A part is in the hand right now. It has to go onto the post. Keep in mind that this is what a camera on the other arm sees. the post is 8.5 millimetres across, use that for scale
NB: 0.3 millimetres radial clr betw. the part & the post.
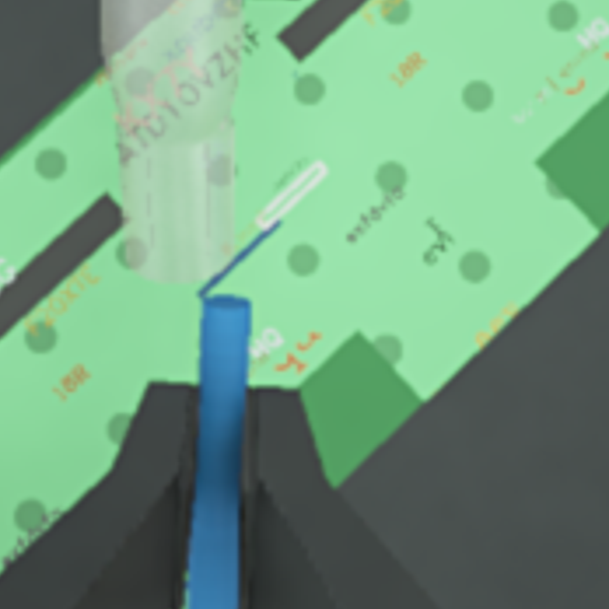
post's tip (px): (227, 301)
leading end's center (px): (180, 253)
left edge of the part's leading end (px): (126, 254)
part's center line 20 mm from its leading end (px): (176, 141)
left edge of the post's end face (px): (201, 300)
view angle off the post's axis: 74°
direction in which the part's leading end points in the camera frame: [-0.01, 0.91, 0.41]
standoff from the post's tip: 8.3 mm
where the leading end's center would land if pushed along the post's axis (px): (178, 304)
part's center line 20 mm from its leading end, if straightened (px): (186, 129)
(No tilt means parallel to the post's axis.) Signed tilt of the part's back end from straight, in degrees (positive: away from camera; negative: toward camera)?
-20°
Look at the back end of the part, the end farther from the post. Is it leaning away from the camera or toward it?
Toward it
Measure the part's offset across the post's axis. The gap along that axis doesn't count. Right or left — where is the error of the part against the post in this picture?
Left
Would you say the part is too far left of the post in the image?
Yes
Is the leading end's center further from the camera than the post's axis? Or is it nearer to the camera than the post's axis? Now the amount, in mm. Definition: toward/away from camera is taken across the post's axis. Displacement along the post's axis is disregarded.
nearer, 2.4 mm
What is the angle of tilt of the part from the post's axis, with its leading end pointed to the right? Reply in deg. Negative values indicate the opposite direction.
3
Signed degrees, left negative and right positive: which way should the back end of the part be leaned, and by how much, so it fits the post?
+3°
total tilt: 20°
